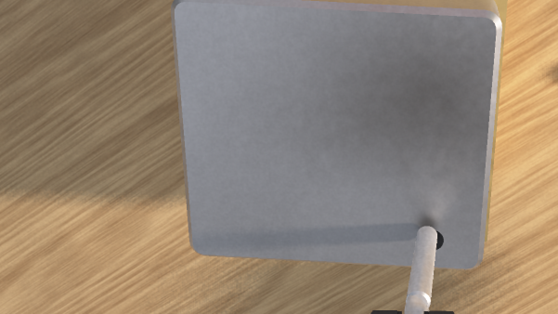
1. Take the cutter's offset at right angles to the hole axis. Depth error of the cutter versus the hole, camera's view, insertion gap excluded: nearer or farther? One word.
nearer
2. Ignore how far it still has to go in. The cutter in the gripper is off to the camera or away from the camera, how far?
To the camera, 2.6 mm.
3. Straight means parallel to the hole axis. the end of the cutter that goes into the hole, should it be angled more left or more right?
left
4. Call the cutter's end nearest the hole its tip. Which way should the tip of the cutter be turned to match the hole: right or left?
Left
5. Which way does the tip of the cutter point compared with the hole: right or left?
Right
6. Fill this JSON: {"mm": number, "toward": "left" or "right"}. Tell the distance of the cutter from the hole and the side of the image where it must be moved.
{"mm": 1.1, "toward": "right"}
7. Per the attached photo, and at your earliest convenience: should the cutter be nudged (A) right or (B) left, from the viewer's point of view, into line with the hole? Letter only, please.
A
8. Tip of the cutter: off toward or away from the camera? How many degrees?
Away, 5°
